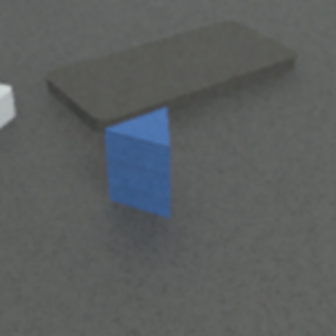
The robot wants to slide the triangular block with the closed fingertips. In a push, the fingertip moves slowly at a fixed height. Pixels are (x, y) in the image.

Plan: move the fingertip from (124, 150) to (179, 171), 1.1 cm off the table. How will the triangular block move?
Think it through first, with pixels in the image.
In the image, it goes mostly right.
The center of mass is at (148, 163). Projected to the push's height, it's at (148, 180).
The push's line passes above the center of mass.
Pushing right, above the center of mass, turns it clockwise.
Answer: It slides, and turns clockwise by about 55° (seen from above).
